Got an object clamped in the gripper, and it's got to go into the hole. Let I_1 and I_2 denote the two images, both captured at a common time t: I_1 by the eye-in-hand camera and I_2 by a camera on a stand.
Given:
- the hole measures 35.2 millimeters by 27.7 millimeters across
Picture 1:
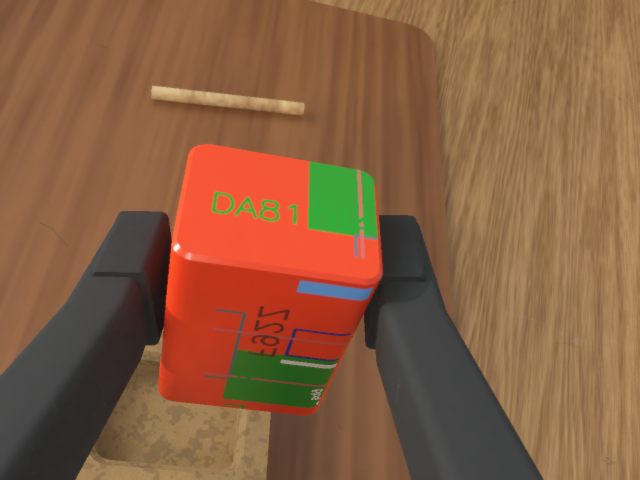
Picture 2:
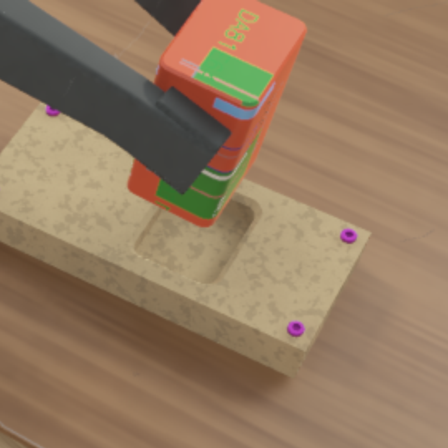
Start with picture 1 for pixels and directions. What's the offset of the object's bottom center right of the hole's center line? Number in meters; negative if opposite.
0.0136
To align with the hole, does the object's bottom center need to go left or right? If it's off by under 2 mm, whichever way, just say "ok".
Left
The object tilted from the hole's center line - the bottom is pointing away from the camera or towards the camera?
Towards
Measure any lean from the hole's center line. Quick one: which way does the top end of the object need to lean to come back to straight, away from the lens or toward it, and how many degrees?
Toward the lens, 4°
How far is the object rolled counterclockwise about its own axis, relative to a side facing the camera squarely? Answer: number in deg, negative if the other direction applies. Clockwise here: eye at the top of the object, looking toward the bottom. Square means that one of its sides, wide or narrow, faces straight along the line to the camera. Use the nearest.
9
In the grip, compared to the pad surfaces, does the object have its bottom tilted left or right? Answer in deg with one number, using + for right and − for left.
-13
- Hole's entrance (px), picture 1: (172, 409)
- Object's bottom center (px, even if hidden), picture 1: (243, 354)
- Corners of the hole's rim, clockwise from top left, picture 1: (114, 353), (244, 368), (234, 469), (91, 455)
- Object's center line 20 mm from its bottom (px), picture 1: (257, 302)
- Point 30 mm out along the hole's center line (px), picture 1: (180, 357)
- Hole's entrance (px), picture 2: (195, 226)
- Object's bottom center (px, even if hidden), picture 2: (192, 171)
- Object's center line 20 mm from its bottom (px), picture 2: (208, 121)
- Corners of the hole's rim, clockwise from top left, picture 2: (180, 172), (260, 207), (212, 284), (129, 247)
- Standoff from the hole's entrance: 0.0376 m
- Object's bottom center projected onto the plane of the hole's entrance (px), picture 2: (173, 255)
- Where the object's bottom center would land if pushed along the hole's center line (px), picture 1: (224, 419)
